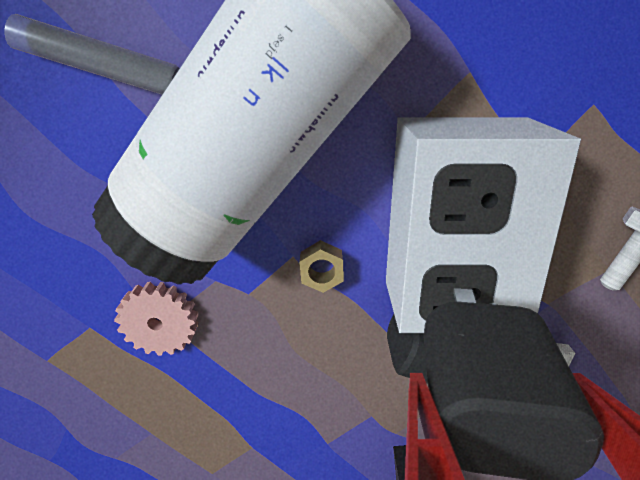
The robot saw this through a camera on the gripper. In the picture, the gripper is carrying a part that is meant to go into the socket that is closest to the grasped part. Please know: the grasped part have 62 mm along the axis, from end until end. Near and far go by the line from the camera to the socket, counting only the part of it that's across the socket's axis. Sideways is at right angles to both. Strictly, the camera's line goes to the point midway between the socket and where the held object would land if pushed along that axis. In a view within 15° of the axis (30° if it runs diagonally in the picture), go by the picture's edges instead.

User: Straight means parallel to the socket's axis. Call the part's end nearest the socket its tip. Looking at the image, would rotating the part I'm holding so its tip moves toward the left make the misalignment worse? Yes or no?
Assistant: No
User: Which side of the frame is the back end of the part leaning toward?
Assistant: Left
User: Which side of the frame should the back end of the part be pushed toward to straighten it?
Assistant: Right
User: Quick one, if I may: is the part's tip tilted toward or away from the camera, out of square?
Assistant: Away
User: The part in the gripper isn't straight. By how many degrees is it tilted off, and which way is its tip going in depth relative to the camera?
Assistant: 6°, tip away from the camera
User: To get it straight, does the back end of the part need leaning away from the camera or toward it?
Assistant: Away from the camera
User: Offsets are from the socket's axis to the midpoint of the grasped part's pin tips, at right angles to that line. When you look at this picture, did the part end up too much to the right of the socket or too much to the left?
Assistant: right
